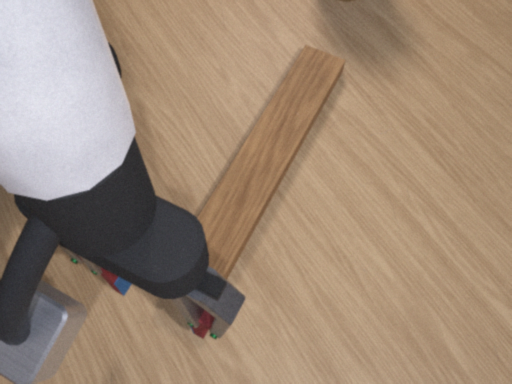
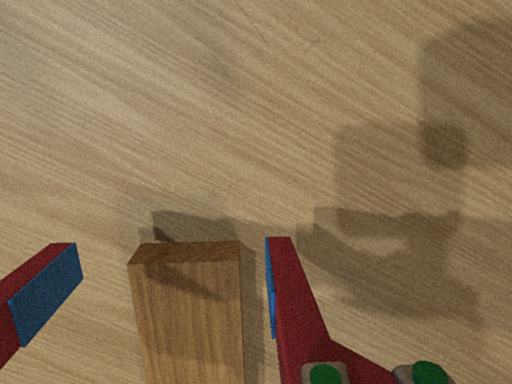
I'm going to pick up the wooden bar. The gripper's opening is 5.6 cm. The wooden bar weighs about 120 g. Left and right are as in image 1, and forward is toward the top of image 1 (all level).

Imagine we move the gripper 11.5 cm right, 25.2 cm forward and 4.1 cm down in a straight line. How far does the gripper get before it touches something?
About 13.2 cm
